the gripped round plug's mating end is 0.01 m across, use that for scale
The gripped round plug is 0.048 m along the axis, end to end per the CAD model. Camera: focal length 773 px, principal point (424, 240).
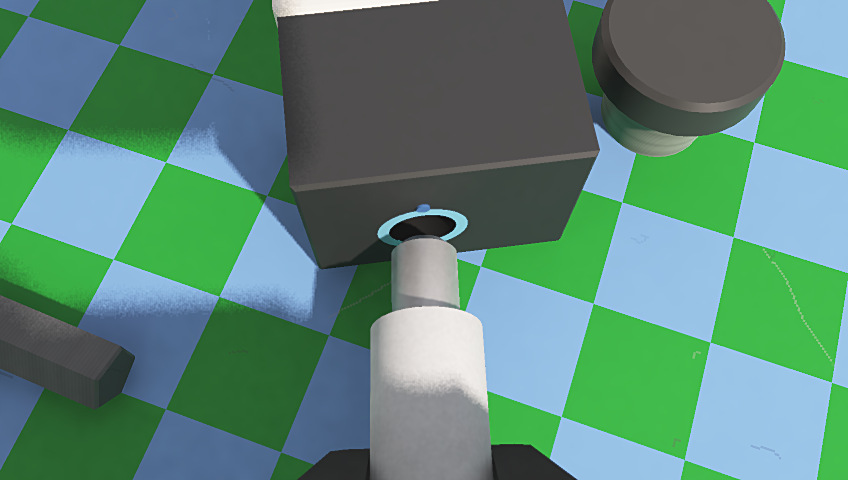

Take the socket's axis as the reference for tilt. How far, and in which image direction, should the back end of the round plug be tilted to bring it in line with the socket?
5° to the right
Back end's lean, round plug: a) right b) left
b
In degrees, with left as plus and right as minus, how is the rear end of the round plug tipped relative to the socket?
+5°
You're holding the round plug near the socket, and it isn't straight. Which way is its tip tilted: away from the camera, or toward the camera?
away
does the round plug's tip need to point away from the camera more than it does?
no
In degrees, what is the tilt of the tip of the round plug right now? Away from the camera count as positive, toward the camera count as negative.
+9°
